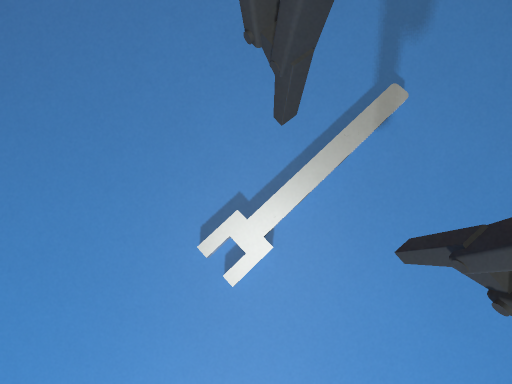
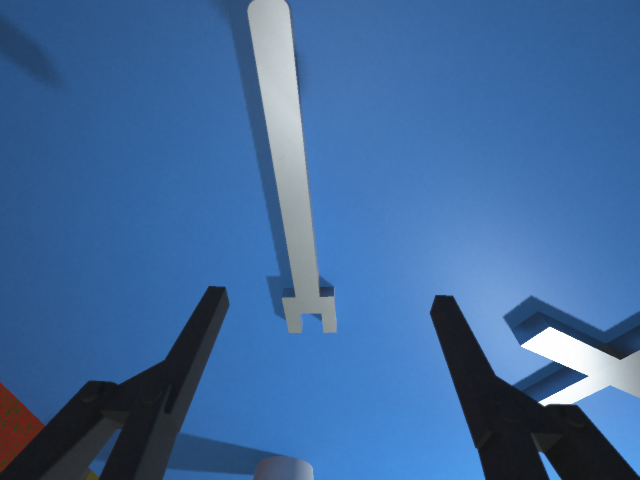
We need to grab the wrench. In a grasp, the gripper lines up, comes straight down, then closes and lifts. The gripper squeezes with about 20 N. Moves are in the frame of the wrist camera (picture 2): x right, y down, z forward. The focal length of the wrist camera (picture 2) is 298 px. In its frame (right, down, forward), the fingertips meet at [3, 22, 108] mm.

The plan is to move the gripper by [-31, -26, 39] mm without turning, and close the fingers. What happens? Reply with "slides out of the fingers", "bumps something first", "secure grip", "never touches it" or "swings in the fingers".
secure grip

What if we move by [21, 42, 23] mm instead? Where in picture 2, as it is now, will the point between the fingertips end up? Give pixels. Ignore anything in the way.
[375, 385]

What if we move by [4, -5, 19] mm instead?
[336, 278]
